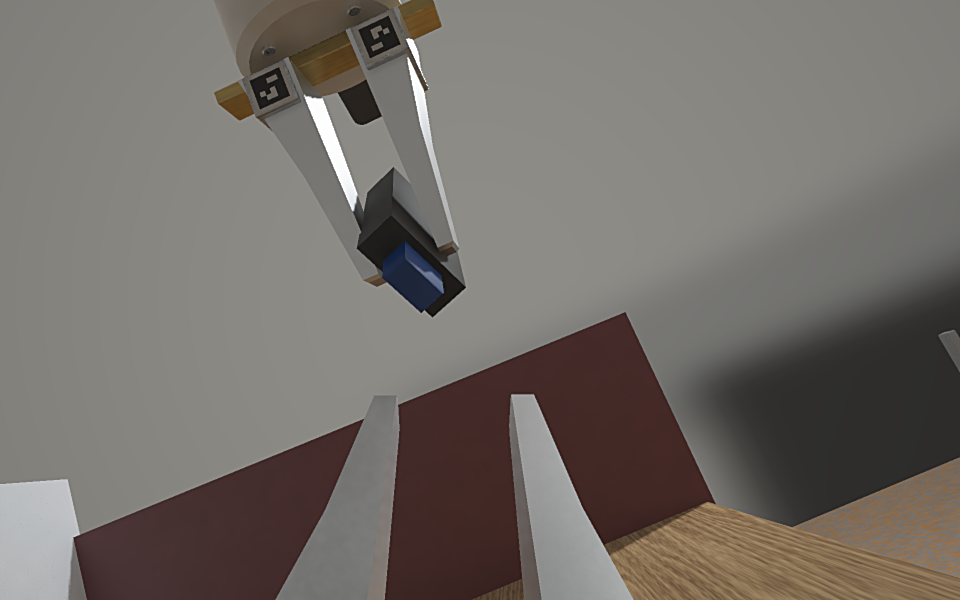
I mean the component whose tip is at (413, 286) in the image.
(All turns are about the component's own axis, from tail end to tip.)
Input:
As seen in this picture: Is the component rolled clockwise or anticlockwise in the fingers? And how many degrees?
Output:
20° anticlockwise
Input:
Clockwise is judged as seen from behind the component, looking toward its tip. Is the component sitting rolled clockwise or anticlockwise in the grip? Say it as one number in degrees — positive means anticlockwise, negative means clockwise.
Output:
-20
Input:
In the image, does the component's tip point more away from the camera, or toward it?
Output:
toward
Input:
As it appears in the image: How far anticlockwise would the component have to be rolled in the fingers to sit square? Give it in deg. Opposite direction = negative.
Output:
-20
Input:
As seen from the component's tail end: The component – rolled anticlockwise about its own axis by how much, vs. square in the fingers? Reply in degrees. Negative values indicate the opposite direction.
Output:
-20
